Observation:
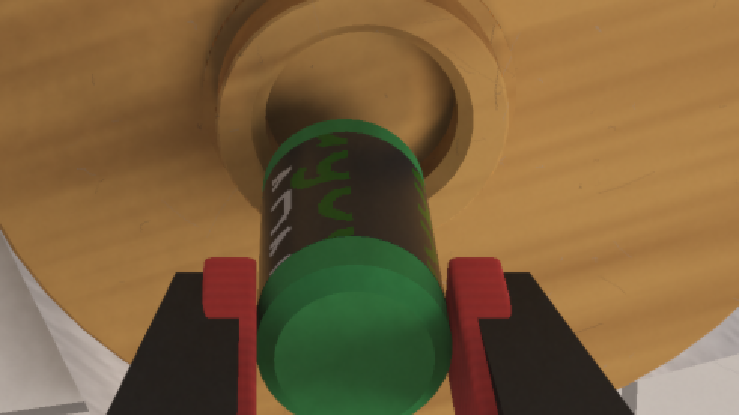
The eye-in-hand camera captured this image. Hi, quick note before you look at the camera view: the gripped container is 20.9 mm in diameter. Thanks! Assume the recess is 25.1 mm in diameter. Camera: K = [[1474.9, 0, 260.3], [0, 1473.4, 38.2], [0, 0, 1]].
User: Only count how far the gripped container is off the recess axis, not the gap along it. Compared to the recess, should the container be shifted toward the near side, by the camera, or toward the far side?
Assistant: Toward the near side, 7.4 mm.
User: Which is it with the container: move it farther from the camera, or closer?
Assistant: Move it closer to the camera, 7.4 mm.
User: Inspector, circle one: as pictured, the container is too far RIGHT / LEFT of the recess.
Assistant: Left
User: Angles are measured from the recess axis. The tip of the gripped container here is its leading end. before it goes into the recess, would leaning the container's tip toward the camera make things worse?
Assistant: no
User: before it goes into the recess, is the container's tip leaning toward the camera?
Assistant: no
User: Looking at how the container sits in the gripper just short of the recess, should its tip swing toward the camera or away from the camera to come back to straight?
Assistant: Its tip should swing 3.4° toward the camera.
